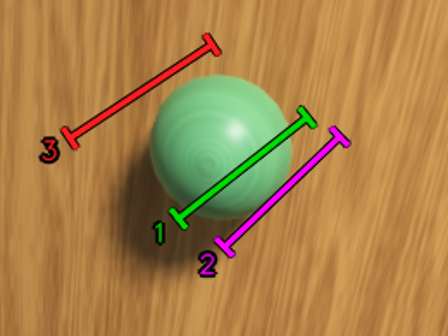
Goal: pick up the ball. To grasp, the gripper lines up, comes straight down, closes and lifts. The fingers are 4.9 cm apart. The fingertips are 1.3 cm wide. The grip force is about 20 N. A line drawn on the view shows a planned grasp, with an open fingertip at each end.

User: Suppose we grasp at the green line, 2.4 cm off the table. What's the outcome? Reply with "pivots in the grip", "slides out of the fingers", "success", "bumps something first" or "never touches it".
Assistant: success
